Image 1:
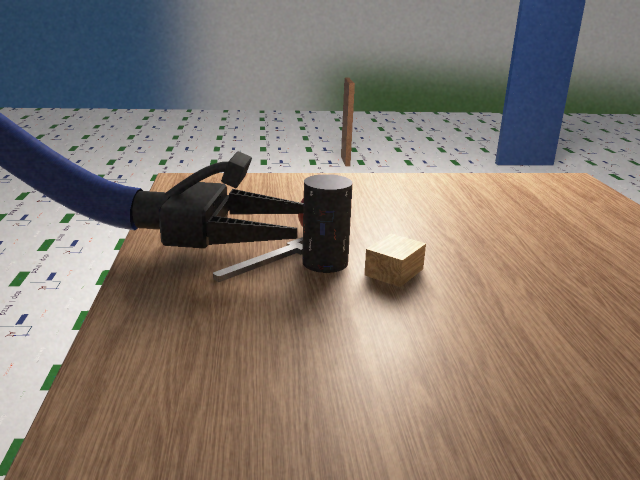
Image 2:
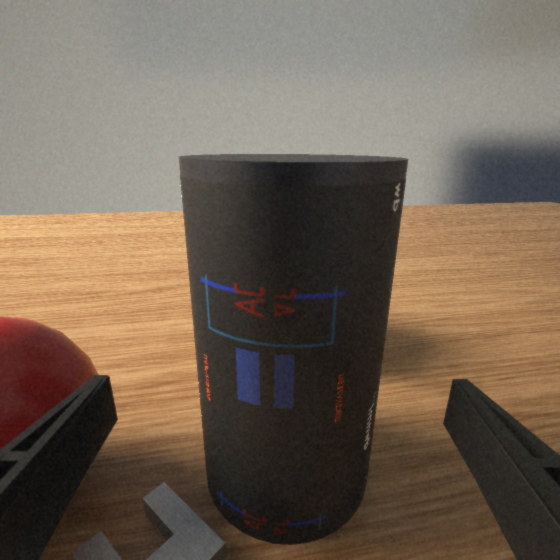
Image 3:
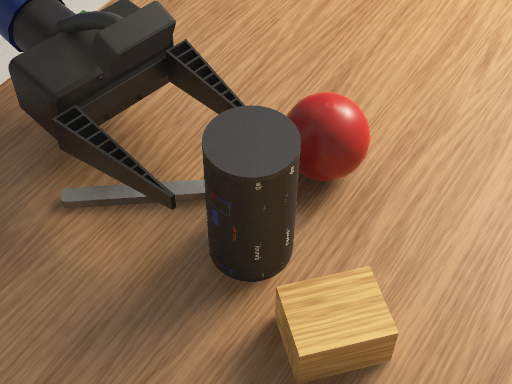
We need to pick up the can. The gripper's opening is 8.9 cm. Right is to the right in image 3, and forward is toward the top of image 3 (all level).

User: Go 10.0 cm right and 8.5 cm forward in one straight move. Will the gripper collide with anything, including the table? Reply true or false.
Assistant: true
